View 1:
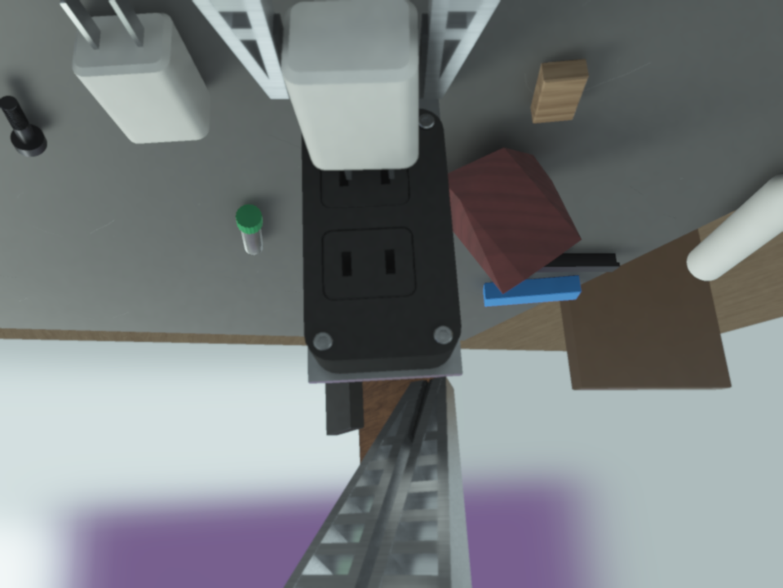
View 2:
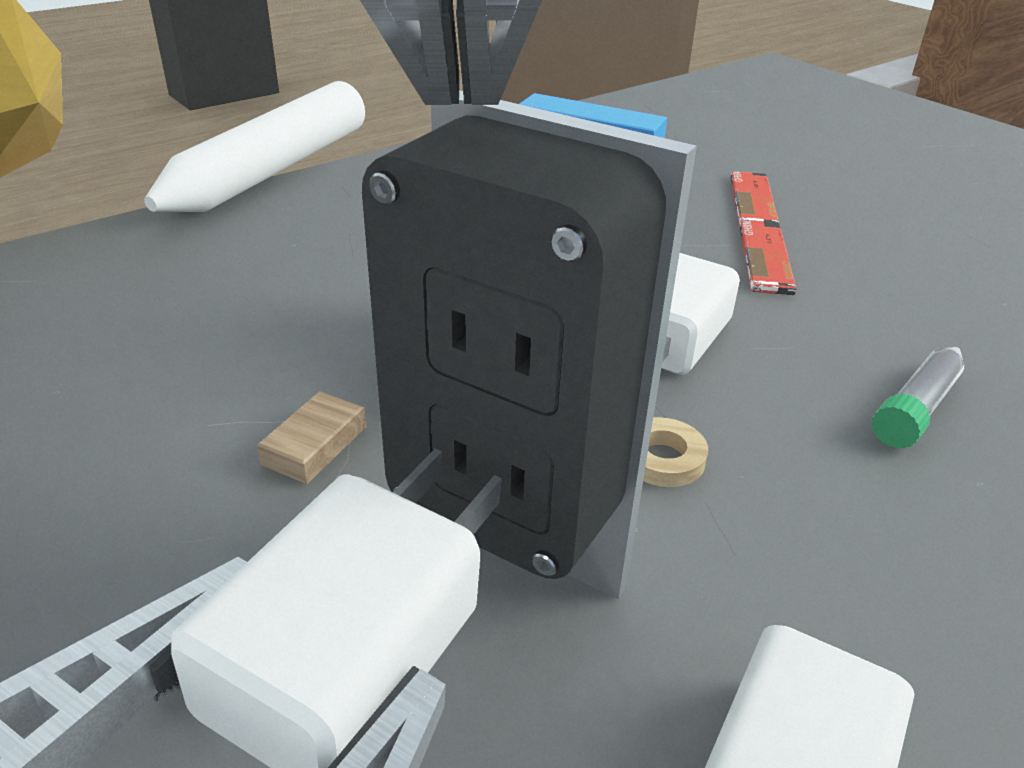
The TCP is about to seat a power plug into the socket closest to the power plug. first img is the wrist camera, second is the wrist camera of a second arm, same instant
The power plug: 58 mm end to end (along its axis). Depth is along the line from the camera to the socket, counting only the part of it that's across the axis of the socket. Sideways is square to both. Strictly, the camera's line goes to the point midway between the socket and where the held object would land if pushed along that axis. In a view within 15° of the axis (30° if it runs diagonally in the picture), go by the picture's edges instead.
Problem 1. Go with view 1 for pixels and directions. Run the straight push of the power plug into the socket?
No. Swing the power plug's tail end 2 degrees to the right, pivoting on its tip. Roll it 3 degrees anticlockwise, as seen from its tail end. Move the power plug 2 mm to the left and 1 mm away from the viewer. Then slide it straight in.
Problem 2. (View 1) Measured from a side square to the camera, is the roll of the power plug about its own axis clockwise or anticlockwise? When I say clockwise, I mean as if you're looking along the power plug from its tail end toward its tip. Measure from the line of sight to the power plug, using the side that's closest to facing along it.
Clockwise
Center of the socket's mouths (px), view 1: (364, 174)
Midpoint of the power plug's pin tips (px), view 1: (370, 170)
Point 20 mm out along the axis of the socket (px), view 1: (361, 139)
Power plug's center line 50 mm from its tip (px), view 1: (353, 60)
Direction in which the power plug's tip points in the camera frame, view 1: [0.04, 0.28, 0.96]
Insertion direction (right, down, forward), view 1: [0.00, 0.29, 0.96]
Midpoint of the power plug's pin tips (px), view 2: (468, 474)
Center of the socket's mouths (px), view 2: (488, 470)
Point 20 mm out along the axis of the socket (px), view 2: (425, 536)
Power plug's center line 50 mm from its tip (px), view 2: (286, 678)
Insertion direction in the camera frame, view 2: [0.52, -0.50, 0.69]
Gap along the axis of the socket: 4 mm
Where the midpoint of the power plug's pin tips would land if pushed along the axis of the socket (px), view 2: (479, 462)
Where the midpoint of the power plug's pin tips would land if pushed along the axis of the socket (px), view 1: (371, 176)
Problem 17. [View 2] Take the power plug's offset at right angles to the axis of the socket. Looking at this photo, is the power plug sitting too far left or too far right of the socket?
It's sitting too far left.
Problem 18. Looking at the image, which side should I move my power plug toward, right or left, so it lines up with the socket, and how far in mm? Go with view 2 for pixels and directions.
Right, 2 mm
